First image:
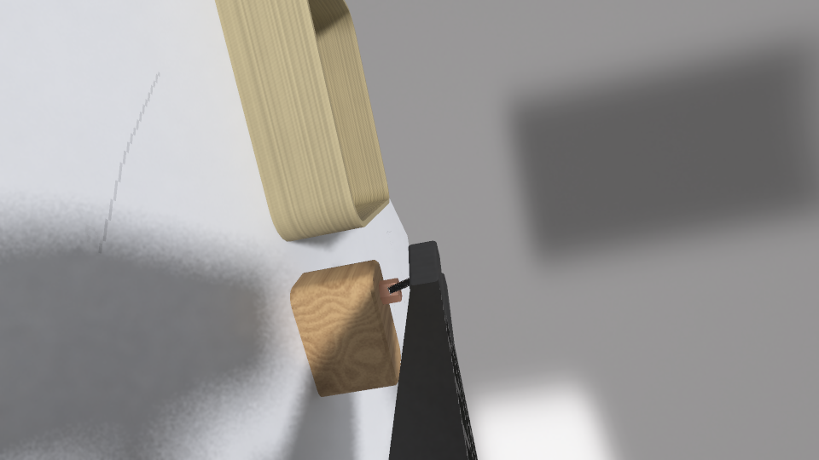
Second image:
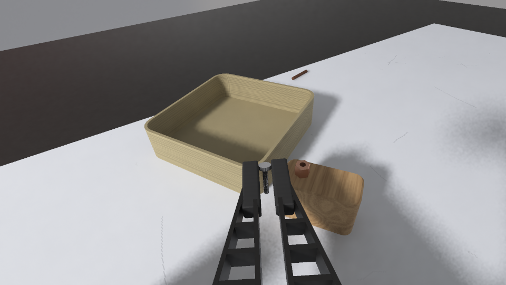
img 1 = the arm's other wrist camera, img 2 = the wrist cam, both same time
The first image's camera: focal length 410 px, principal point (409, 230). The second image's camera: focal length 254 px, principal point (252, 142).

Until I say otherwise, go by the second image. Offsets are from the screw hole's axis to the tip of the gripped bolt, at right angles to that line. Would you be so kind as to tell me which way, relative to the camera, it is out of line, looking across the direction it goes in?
Toward the camera
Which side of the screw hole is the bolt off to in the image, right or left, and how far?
Left, 21.3 mm
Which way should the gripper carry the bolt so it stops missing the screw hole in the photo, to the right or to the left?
It should carry it to the right.
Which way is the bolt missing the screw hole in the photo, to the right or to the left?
It's missing it to the left.
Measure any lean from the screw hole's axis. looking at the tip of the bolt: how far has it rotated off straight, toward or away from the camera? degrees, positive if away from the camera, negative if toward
-18°
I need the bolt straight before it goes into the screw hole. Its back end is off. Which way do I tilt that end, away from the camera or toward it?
Toward the camera.
